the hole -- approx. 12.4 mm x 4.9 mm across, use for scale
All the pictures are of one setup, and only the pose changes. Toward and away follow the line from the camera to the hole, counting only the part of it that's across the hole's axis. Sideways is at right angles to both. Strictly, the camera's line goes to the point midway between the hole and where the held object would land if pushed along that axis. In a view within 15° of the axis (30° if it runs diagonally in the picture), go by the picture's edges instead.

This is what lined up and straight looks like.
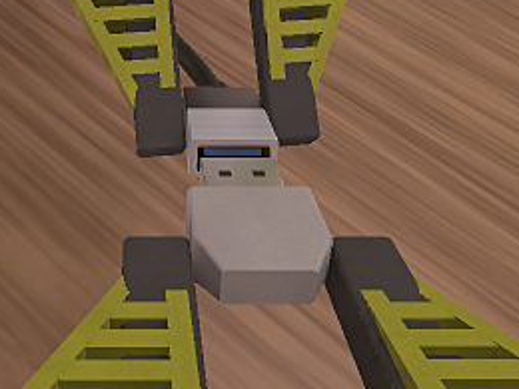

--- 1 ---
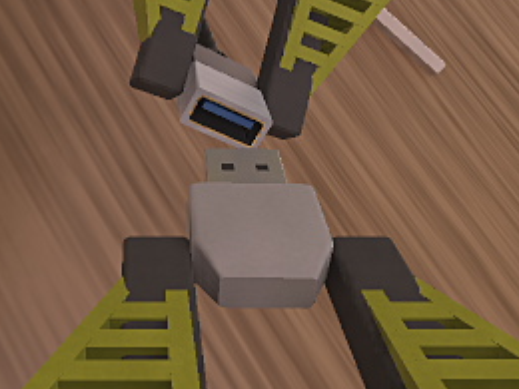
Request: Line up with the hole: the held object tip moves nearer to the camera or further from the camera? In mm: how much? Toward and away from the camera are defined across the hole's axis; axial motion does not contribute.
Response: 3 mm nearer
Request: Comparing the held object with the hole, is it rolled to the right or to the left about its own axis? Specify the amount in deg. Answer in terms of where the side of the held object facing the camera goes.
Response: 25° left
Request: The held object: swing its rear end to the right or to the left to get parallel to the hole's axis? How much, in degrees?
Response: 2° right

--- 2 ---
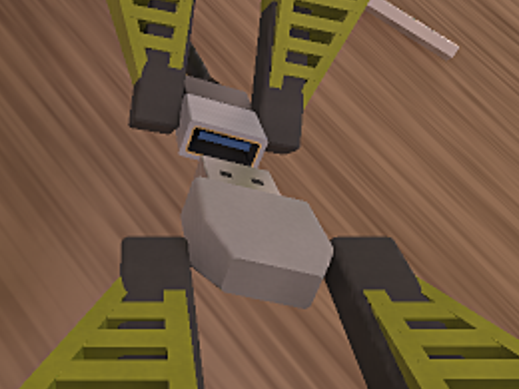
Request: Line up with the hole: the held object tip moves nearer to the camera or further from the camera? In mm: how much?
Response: 0 mm
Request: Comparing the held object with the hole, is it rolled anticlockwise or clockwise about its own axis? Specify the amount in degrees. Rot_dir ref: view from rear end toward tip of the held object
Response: 1° anticlockwise
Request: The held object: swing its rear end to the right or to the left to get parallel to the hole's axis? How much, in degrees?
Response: 2° left

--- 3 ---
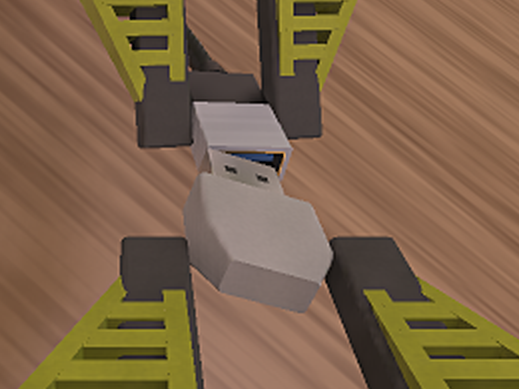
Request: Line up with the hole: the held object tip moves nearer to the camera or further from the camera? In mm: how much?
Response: 1 mm further
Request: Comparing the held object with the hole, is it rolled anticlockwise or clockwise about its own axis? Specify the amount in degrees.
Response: 12° clockwise
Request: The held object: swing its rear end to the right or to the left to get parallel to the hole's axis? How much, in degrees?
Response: 3° right

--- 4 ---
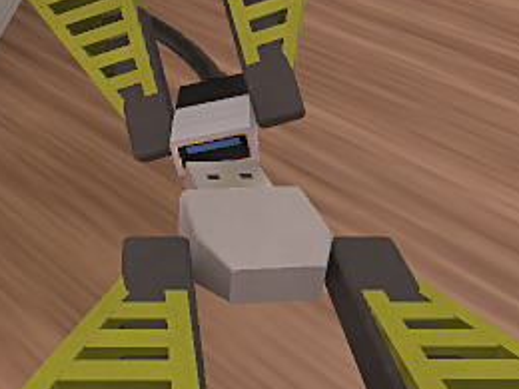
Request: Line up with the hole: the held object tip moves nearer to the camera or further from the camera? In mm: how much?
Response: 1 mm further
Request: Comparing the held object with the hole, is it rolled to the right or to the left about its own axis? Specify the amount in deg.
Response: 19° right
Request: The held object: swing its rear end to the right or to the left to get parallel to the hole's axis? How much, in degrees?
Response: 14° left

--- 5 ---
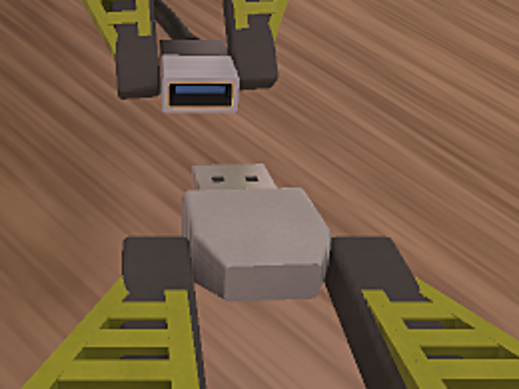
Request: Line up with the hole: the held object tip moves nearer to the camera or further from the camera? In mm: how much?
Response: 6 mm nearer
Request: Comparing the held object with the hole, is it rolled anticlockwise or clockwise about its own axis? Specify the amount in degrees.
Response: 0°
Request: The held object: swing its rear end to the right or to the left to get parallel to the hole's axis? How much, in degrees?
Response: 4° left
